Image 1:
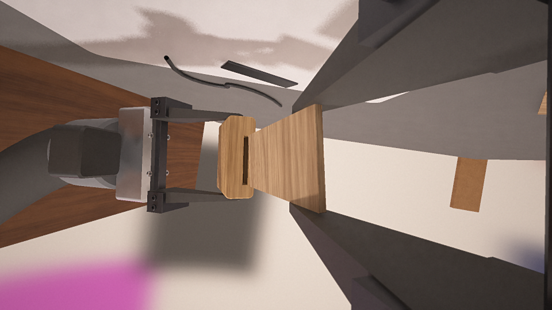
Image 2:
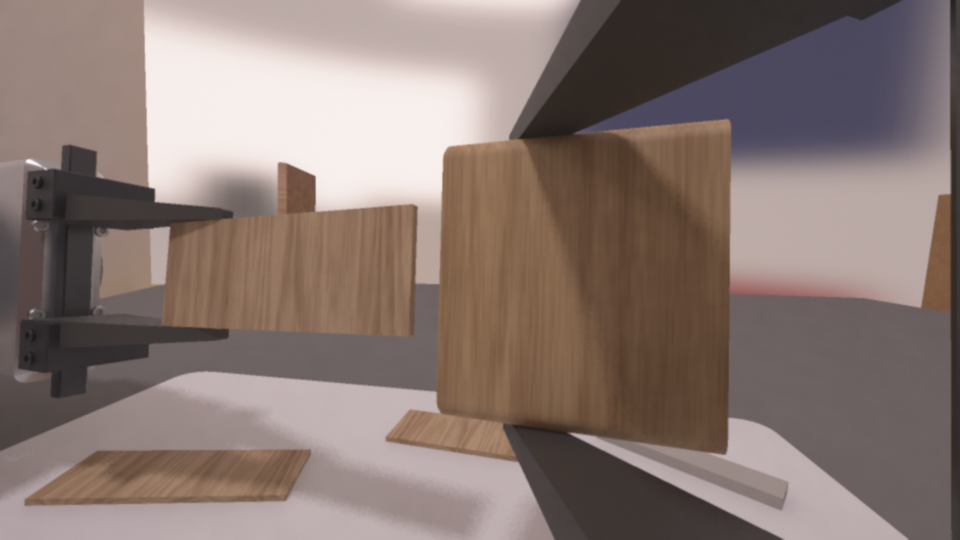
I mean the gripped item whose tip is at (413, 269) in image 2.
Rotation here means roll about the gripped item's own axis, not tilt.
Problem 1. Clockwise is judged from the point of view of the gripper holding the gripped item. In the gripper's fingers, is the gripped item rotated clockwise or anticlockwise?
Anticlockwise
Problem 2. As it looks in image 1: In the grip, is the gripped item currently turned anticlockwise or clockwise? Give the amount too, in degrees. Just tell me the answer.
Anticlockwise, 4 degrees
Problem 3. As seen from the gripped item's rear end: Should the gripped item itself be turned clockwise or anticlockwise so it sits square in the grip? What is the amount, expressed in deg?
Clockwise, 4 degrees
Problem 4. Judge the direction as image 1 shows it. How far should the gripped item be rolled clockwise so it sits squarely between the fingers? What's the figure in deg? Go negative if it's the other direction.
+4
